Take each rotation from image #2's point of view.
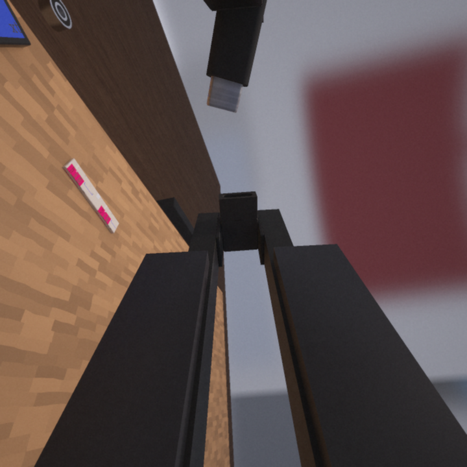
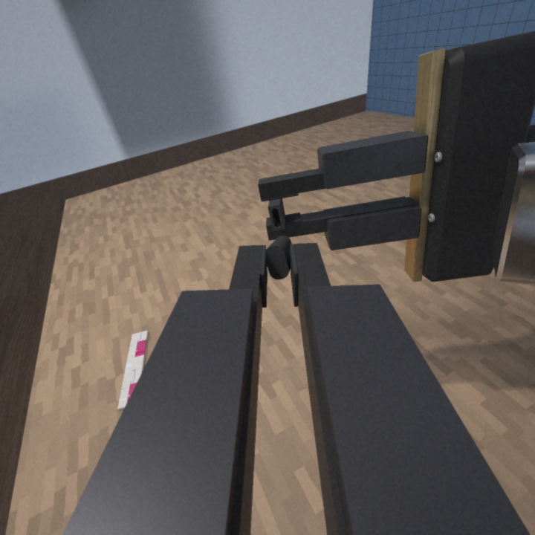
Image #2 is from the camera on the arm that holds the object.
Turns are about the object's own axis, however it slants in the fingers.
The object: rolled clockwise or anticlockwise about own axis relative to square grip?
anticlockwise
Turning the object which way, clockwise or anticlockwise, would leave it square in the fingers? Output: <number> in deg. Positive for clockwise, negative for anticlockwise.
13
